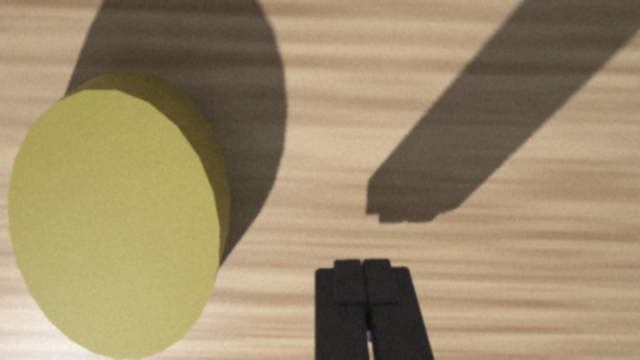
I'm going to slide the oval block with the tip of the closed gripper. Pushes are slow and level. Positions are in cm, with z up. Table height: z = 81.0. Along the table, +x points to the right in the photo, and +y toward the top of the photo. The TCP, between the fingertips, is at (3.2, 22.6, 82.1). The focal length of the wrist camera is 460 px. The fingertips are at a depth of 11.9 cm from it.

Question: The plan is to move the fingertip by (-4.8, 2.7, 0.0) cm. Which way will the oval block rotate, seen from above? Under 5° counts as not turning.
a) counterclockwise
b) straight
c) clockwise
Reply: a

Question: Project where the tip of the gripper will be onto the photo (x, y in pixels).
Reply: (158, 190)

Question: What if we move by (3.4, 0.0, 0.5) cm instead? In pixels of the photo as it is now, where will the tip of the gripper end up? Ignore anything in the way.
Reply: (497, 292)
